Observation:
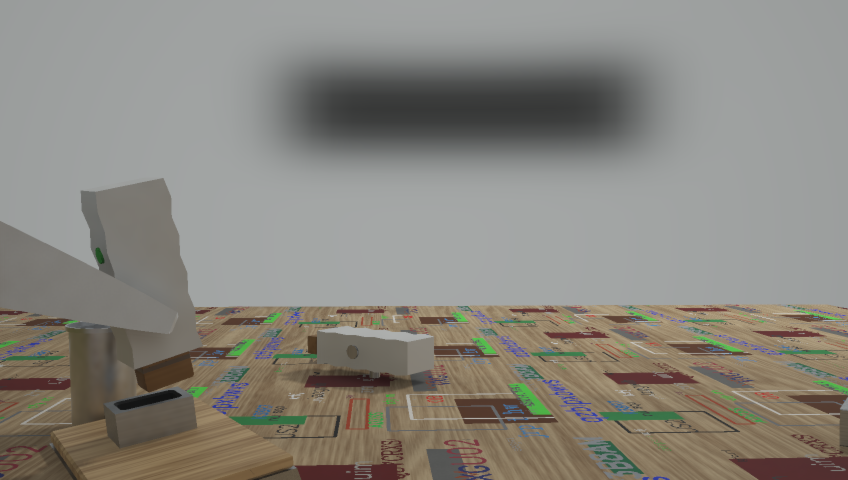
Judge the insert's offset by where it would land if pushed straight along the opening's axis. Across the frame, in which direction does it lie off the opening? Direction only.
right

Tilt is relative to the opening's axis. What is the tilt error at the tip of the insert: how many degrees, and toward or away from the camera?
5° away from the camera

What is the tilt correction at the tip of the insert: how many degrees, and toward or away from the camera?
5° toward the camera

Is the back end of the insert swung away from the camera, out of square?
No

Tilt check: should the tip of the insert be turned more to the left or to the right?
left
